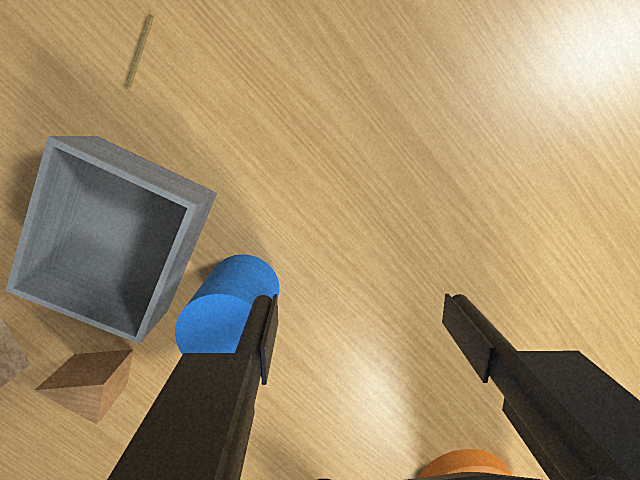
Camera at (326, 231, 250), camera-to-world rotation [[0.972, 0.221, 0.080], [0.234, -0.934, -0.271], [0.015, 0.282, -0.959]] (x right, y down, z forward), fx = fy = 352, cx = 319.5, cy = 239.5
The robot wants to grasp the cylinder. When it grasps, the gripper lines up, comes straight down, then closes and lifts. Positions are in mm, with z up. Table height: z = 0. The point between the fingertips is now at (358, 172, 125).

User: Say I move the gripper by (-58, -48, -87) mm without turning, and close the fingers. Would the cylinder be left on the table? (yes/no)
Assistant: no

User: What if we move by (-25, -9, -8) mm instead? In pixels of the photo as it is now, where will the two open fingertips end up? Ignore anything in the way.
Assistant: (215, 307) and (371, 306)

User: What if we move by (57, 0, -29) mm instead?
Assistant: (400, 304) and (533, 303)

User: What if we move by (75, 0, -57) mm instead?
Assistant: (418, 288) and (532, 288)

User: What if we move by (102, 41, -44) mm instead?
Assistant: (500, 237) and (628, 237)

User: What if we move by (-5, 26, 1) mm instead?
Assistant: (278, 243) and (454, 243)

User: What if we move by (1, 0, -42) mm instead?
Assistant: (288, 270) and (416, 270)

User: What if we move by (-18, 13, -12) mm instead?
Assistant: (244, 257) and (402, 256)

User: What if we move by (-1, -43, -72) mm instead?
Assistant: (273, 315) and (377, 314)
